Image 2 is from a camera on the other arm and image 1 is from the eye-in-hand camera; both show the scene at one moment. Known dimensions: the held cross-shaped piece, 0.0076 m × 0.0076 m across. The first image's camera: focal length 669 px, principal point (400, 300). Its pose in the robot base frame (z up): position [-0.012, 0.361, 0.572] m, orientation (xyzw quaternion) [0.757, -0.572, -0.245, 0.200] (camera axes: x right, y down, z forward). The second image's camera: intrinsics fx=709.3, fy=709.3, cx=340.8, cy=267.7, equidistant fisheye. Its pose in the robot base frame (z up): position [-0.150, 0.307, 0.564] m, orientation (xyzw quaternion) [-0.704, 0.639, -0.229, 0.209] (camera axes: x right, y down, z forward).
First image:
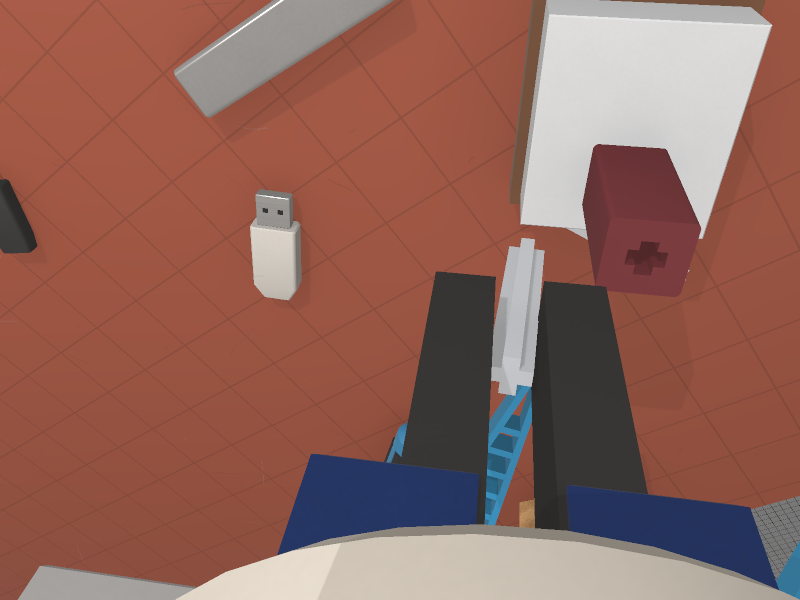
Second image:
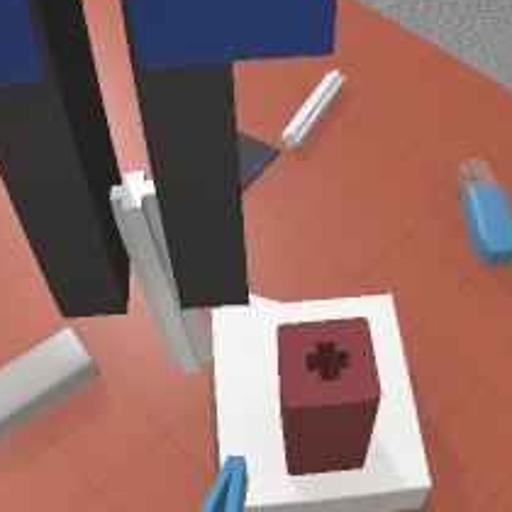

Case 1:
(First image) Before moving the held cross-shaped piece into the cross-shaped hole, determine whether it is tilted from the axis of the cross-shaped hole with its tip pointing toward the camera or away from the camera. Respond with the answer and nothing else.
Away
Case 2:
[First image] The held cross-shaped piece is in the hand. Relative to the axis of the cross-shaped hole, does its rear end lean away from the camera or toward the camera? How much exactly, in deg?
6 deg toward
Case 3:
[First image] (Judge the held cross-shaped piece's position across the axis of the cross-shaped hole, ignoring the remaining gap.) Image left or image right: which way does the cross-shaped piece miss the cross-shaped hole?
Image left
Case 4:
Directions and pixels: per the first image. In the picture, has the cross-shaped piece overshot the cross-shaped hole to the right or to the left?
It has overshot to the left.
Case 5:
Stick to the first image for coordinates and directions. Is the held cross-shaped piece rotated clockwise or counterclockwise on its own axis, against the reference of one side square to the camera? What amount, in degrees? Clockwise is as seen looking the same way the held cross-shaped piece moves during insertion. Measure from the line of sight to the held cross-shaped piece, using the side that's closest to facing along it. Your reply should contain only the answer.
0 deg
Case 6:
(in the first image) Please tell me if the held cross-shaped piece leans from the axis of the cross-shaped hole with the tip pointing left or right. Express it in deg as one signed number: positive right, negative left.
3
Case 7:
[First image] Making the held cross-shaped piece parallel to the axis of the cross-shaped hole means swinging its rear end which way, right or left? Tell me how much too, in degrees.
3 deg right
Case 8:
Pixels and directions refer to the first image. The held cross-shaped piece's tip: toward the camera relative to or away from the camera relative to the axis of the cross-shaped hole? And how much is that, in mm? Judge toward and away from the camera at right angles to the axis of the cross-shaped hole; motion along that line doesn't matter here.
9 mm toward
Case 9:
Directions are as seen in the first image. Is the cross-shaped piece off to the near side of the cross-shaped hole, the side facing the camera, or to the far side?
near
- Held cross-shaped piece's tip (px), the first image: (526, 254)
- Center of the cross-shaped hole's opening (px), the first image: (646, 258)
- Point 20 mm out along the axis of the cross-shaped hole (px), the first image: (661, 312)
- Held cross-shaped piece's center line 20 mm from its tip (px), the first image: (519, 300)
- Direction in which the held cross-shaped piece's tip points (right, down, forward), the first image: [0.22, -0.51, 0.83]
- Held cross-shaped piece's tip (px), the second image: (192, 356)
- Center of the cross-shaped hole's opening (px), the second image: (327, 360)
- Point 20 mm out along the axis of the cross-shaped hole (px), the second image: (332, 306)
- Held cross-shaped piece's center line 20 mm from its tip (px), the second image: (169, 293)
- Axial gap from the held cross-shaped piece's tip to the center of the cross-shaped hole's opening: 4 mm
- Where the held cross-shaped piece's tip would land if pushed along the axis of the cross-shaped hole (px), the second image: (194, 367)
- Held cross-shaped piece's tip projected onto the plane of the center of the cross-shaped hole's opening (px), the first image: (525, 244)
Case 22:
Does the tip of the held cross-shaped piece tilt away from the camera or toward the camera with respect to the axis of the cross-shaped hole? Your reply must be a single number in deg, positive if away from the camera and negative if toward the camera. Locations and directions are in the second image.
-5
